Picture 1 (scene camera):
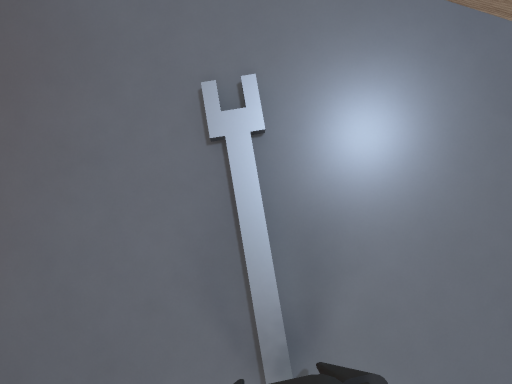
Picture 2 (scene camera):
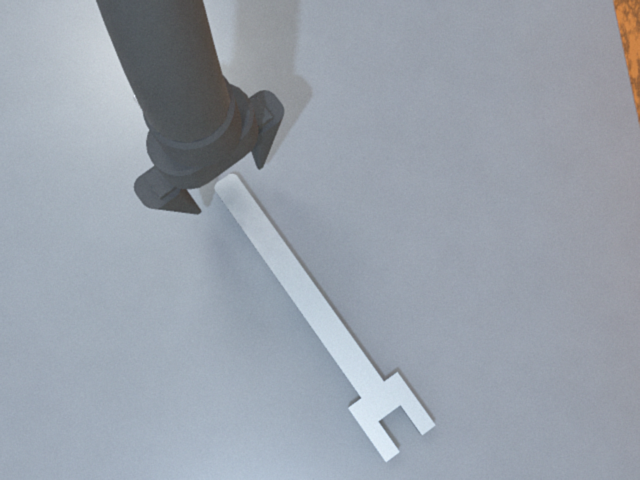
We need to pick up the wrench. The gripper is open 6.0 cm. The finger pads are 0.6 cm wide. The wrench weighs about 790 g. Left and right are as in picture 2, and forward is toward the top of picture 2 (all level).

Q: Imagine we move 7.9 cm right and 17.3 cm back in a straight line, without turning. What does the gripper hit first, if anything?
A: Nothing
